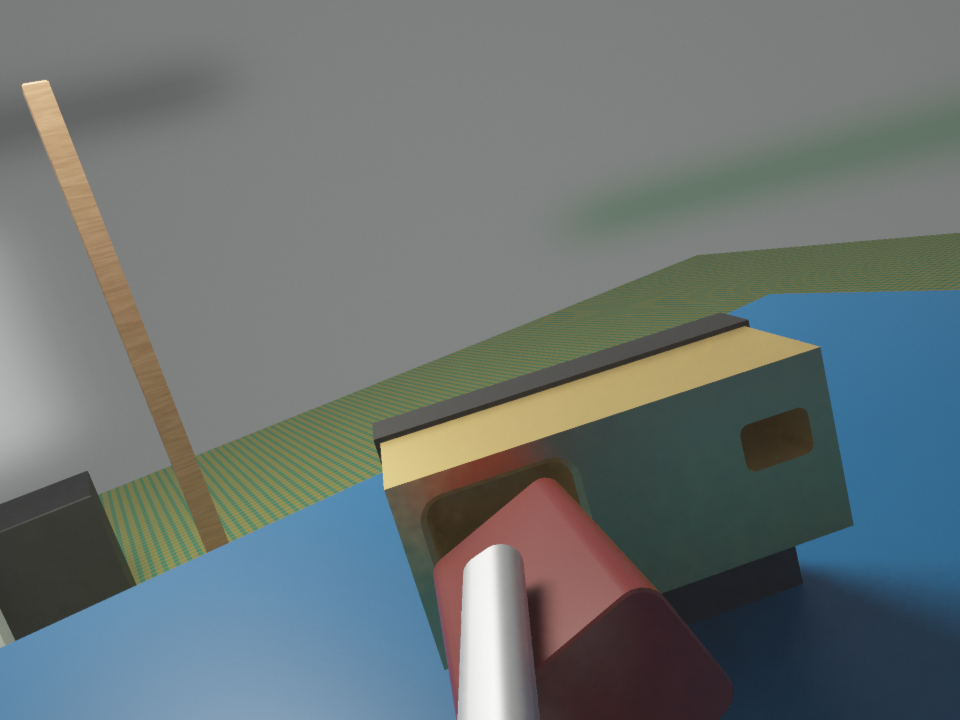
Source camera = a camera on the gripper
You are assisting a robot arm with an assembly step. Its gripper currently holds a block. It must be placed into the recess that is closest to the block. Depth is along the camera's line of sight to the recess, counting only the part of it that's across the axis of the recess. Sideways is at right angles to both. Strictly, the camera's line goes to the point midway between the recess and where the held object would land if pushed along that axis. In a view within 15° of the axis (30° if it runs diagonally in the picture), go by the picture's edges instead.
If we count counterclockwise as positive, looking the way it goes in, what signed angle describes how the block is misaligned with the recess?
22.1°
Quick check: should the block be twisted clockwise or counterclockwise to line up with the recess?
clockwise
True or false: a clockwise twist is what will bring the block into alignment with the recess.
True
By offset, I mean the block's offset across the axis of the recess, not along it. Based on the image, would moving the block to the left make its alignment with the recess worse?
Yes
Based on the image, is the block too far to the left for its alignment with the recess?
Yes
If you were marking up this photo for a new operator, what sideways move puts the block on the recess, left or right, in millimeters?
Right, 1 mm
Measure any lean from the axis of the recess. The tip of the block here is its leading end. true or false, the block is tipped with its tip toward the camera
false
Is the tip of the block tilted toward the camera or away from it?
away
